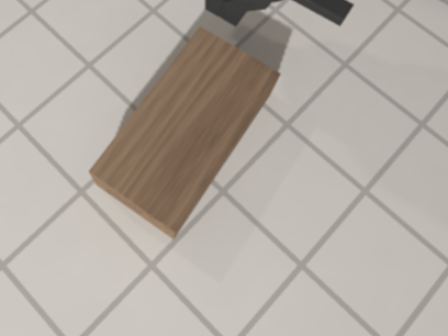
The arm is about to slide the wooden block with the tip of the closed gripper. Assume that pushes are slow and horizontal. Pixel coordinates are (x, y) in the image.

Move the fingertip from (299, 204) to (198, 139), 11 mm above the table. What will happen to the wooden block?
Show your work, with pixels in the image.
In the image, it goes mostly left.
The center of mass is at (187, 129).
The push's line passes through the center of mass.
Pushing left, through the center of mass, slides it with almost no turn.
Answer: It slides along with almost no turn.
